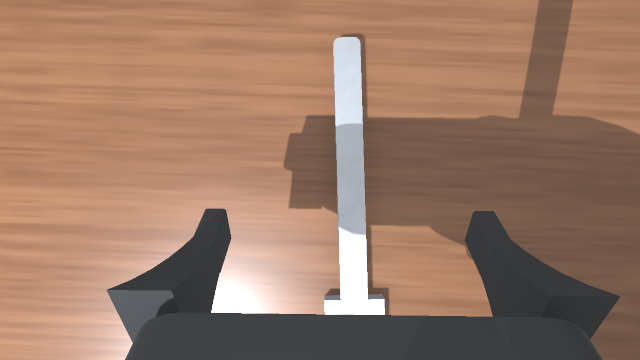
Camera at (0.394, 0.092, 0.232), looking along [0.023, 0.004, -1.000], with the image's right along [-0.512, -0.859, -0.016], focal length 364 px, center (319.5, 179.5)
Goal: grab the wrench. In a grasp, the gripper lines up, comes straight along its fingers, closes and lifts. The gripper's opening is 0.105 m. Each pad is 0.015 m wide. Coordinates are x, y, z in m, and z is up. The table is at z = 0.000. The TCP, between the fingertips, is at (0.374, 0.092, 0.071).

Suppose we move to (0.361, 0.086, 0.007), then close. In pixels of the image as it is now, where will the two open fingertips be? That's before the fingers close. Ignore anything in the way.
(277, 226) and (447, 227)

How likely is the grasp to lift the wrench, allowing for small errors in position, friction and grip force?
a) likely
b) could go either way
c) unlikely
a
